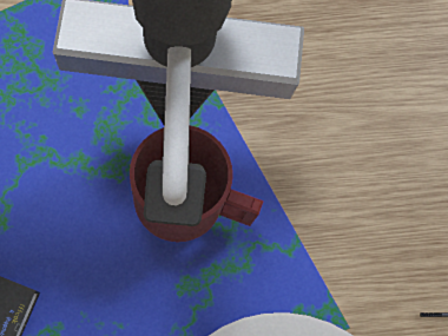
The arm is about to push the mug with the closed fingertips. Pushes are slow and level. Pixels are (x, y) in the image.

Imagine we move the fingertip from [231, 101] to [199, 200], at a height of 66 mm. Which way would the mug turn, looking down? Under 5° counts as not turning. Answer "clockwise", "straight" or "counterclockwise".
clockwise
